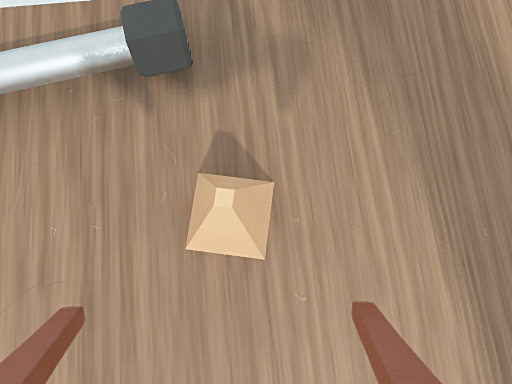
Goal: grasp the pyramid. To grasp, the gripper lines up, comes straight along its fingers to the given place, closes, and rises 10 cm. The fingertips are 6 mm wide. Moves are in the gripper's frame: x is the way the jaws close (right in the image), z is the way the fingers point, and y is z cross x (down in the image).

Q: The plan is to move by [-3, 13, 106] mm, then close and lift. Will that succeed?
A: Yes.

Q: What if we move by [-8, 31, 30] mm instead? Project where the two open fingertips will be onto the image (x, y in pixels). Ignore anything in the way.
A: [108, 335] and [305, 331]

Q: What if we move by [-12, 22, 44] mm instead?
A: [108, 296] and [293, 293]

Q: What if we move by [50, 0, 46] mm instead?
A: [256, 243] and [444, 240]

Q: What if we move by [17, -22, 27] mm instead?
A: [159, 208] and [385, 205]
